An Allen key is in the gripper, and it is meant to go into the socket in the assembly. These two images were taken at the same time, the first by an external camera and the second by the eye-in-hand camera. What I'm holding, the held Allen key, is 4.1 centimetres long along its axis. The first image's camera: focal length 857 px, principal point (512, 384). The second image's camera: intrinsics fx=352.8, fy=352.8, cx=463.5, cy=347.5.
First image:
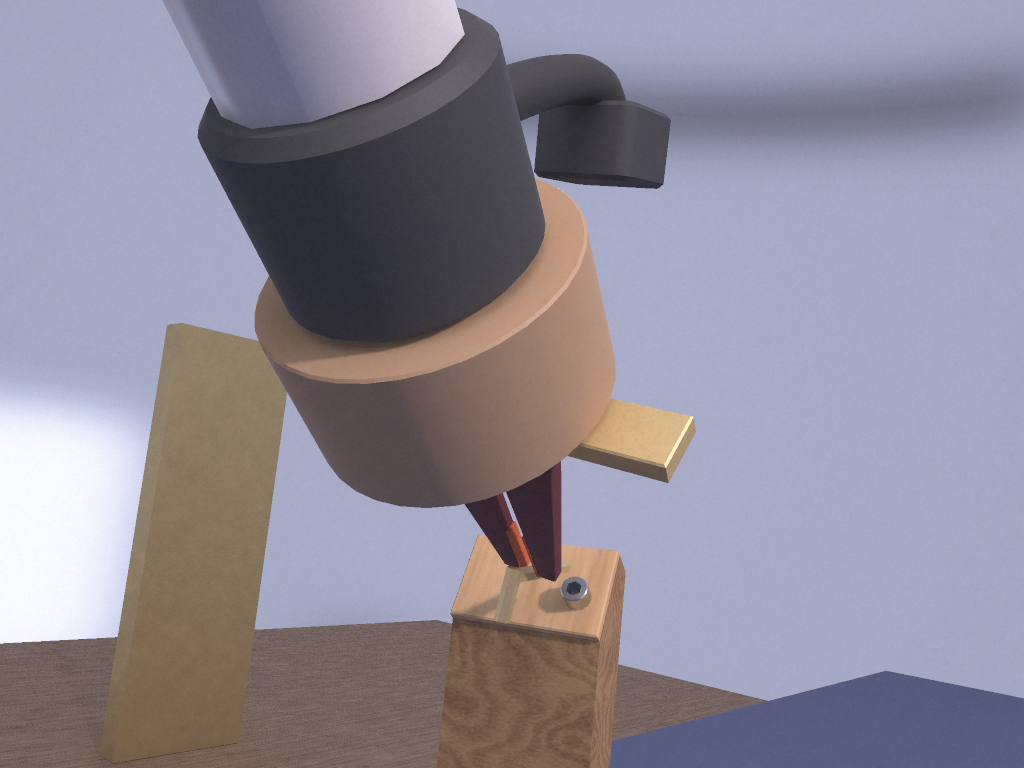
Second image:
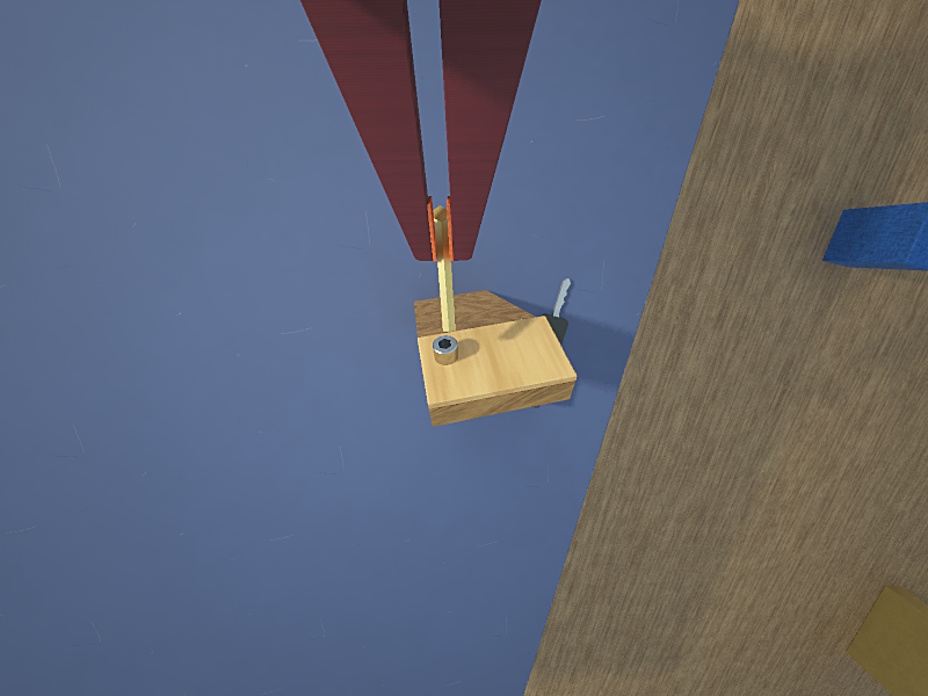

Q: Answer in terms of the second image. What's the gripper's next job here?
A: Swing the Allen key's back end 35° toward the viewer, pivoting on its tip. Roll it 12° anticlockwise, as seen from its back end. Move the Allen key 2.2 mm to the left and 2.6 mm away from the viewer. Then slide it straight in.
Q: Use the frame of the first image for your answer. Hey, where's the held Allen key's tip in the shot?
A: (564, 566)
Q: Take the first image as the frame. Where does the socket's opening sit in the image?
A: (573, 588)
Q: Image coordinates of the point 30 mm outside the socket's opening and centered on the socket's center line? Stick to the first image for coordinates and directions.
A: (553, 542)
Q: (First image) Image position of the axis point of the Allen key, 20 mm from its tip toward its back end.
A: (539, 571)
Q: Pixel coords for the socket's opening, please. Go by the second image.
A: (444, 343)
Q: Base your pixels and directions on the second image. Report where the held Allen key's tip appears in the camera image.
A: (449, 330)
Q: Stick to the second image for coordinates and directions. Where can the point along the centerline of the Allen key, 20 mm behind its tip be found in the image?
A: (445, 273)
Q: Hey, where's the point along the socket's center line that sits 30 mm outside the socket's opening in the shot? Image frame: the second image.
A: (437, 279)
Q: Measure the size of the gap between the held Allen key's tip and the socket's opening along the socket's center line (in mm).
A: 9.3
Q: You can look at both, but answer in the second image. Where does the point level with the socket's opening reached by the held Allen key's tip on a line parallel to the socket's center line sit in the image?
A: (451, 348)
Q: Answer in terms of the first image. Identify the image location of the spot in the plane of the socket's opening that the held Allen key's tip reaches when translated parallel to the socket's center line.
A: (570, 580)
